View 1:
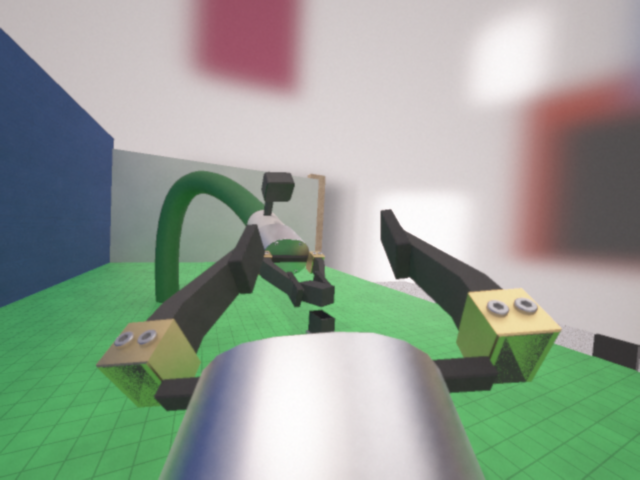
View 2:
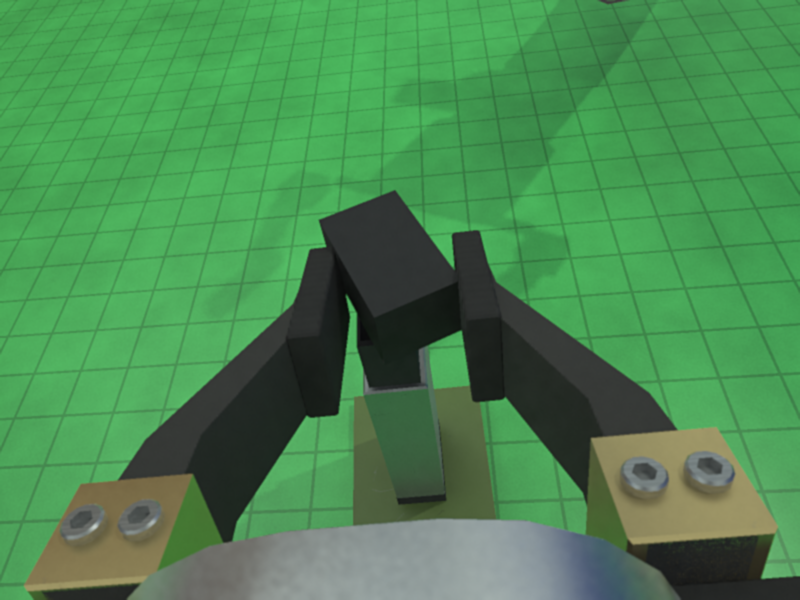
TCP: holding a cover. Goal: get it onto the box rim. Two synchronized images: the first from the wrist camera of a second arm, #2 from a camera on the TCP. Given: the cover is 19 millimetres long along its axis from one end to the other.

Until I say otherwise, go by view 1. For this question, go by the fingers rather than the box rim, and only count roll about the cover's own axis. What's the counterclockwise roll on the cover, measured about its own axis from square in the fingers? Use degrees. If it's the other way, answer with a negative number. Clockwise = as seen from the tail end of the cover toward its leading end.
23

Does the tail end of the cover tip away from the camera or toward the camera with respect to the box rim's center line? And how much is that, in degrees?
Toward, 1 degree

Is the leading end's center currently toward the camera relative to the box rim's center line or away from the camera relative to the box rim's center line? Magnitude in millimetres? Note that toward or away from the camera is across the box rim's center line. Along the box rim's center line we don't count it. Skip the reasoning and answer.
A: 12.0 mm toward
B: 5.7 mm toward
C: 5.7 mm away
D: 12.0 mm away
C

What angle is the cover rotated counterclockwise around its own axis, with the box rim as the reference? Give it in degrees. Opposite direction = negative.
23

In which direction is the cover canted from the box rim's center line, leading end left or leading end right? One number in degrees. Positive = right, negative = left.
0

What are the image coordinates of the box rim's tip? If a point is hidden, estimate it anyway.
[321, 314]

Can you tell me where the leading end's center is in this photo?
[315, 301]

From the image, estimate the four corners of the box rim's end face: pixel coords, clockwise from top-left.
[309, 310], [321, 309], [335, 318], [321, 319]

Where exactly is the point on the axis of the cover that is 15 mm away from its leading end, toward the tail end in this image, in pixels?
[315, 287]

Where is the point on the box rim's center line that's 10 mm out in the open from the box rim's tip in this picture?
[322, 304]

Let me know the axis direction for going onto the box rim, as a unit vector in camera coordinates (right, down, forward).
[-0.05, 1.00, 0.04]

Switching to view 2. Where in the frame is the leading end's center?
[394, 298]

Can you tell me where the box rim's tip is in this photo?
[383, 300]

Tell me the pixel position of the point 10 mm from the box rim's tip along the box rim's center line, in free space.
[378, 278]

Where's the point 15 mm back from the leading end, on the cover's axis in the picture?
[387, 259]

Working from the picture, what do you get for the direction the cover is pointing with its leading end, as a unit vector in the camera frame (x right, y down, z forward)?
[0.11, 0.63, 0.77]

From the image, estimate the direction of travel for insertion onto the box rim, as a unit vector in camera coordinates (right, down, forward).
[0.12, 0.62, 0.77]

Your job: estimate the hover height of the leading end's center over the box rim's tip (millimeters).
11.4 mm

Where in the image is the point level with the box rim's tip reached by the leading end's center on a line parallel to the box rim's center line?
[399, 324]

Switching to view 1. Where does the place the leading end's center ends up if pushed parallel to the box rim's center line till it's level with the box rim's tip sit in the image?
[314, 312]
